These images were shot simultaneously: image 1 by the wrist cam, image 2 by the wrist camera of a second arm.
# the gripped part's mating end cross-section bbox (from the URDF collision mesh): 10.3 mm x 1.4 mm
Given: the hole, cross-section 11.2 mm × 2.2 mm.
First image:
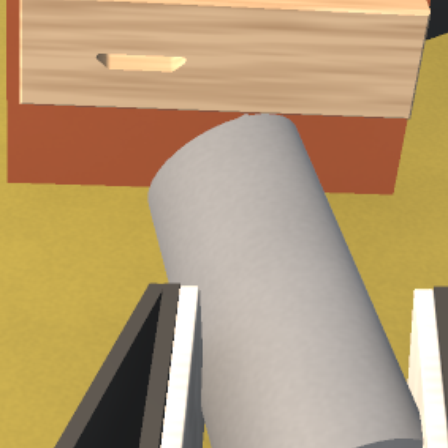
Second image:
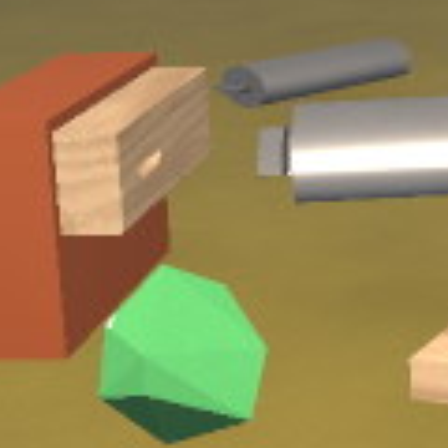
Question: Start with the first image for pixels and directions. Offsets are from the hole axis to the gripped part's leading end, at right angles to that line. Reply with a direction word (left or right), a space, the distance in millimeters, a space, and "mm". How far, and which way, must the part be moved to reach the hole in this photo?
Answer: left 8.1 mm

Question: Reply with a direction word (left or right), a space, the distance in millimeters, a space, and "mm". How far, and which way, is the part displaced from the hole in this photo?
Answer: right 8.1 mm

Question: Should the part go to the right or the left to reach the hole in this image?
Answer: The left

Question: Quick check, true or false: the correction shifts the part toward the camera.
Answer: True

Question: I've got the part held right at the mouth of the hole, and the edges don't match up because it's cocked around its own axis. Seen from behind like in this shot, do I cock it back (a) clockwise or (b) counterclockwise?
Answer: a

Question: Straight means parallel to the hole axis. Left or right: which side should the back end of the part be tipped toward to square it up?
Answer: Left
